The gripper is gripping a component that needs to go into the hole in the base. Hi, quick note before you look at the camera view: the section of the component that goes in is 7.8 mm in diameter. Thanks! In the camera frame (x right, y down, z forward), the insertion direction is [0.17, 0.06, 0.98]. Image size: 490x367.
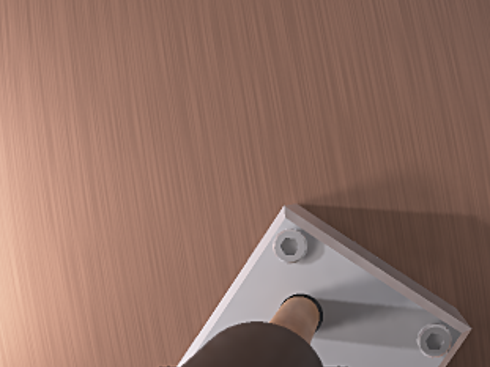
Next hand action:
It's lined up and straight, so guide it straight in.
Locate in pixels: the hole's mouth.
[300, 315]
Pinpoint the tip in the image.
[298, 316]
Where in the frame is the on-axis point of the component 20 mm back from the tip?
[286, 339]
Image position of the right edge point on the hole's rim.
[323, 316]
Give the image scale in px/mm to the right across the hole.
5.2
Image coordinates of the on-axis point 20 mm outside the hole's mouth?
[288, 338]
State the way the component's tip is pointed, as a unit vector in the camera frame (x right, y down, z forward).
[0.17, 0.06, 0.98]
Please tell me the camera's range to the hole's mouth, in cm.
12.6 cm
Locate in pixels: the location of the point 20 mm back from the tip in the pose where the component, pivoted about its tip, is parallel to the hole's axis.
[286, 339]
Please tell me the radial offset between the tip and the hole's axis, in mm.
0.4
